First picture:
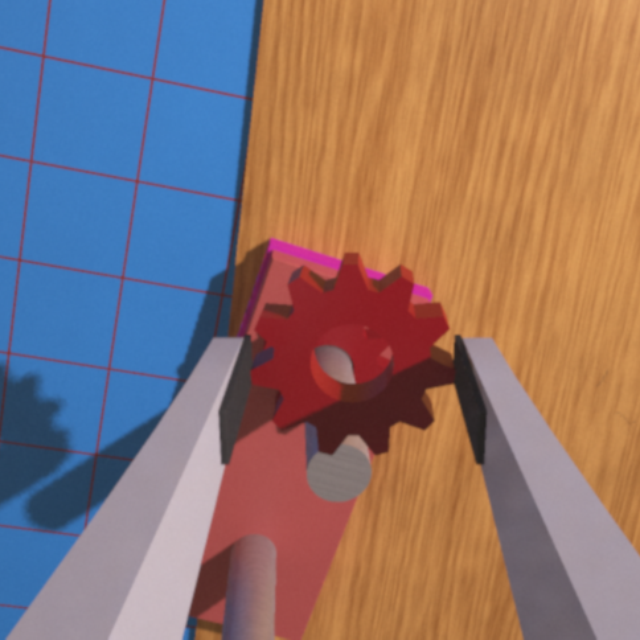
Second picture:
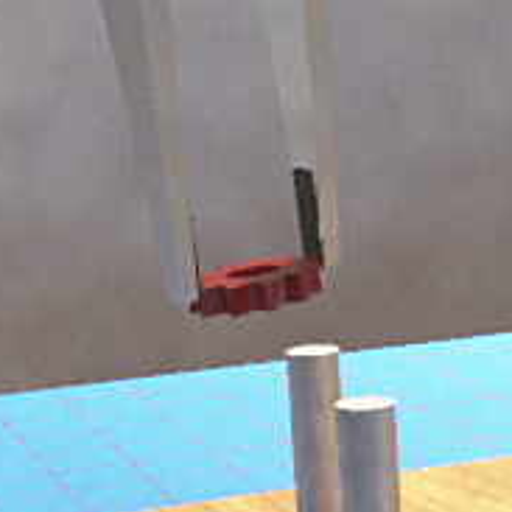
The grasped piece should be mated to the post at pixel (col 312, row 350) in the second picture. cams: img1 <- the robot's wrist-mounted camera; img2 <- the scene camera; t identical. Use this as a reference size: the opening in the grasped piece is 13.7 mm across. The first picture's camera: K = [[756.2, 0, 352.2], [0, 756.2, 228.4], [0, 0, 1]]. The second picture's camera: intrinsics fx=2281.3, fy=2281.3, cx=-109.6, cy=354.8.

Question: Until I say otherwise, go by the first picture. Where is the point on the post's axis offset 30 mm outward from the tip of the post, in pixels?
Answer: [351, 580]
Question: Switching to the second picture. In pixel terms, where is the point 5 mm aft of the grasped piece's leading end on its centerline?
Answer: [254, 280]
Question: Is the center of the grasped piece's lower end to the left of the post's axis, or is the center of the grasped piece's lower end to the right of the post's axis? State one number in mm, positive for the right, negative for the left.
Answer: -13
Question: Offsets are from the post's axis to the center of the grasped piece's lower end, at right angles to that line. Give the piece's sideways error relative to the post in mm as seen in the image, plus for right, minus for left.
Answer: -13 mm
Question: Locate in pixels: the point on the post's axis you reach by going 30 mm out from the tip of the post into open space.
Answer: [304, 227]
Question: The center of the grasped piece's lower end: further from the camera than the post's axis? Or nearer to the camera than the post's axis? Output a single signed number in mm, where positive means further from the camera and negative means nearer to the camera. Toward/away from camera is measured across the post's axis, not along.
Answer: 27
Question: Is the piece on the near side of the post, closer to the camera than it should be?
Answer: No
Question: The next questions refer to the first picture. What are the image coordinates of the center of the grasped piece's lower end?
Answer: [353, 347]
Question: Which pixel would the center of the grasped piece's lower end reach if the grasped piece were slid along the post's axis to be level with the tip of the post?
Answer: [349, 328]
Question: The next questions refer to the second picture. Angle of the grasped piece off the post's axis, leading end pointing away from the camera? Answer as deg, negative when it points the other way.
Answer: 2
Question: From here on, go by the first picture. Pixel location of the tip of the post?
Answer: [339, 473]
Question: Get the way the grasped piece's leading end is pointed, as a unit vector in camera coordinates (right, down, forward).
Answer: [0.03, -0.23, 0.97]
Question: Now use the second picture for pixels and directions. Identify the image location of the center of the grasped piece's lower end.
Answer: [257, 299]
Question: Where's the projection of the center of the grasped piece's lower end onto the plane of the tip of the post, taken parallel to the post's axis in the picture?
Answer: [259, 332]
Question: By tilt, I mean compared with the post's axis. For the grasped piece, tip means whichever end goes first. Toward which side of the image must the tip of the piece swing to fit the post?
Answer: Left
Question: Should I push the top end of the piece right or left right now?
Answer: Right
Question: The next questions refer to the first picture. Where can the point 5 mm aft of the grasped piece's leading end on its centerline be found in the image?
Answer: [352, 358]
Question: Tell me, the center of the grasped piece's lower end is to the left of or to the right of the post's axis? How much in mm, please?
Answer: 6 mm right
